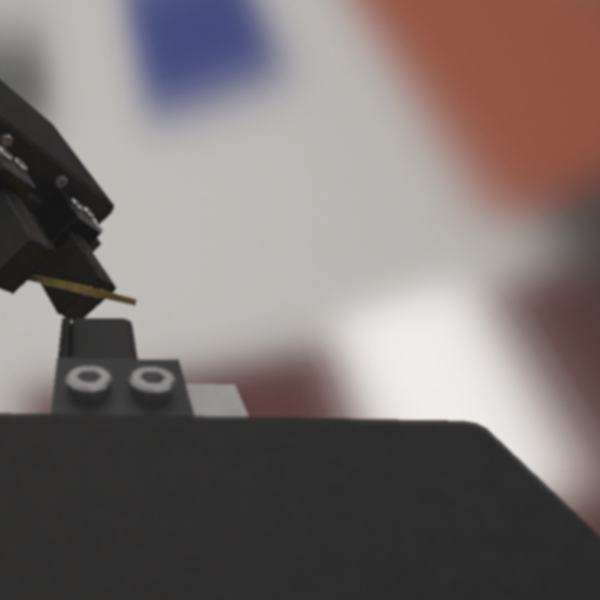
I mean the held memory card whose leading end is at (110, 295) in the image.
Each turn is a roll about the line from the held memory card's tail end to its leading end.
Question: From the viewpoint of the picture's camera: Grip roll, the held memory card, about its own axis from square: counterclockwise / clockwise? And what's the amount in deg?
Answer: counterclockwise, 8°
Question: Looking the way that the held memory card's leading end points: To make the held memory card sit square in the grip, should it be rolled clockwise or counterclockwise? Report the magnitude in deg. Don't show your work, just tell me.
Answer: counterclockwise, 8°
